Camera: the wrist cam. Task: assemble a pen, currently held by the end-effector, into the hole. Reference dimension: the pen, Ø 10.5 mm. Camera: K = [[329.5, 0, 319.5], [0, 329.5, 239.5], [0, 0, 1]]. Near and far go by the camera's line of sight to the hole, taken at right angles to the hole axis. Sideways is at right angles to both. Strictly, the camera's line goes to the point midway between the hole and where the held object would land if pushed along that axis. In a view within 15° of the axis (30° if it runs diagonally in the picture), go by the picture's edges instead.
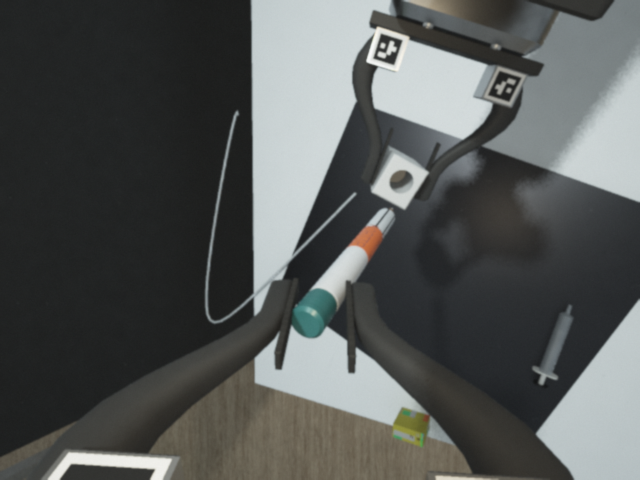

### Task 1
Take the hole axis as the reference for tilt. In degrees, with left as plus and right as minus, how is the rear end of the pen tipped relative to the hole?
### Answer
+14.0°

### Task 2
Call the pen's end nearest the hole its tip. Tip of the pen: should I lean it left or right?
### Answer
Left.

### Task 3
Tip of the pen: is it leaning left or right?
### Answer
Right.

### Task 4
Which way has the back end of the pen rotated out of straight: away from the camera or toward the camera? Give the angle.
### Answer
Toward the camera, 8.7°

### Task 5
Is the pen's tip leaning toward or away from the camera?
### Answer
It's leaning away from the camera.

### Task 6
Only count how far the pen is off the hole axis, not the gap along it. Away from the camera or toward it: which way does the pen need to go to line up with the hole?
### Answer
toward

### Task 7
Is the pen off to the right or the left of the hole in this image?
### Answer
The left

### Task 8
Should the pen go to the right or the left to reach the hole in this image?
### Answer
The right

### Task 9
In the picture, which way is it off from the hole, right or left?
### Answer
left
